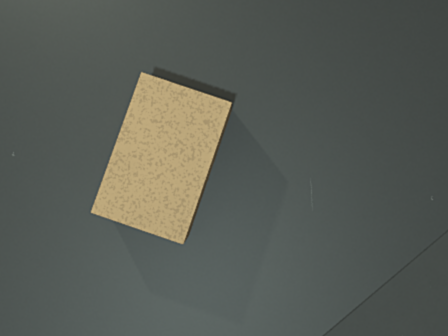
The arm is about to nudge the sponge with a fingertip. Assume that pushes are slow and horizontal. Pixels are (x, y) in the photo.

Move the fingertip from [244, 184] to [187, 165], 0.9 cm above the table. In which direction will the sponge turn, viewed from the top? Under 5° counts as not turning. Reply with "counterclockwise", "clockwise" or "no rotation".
no rotation
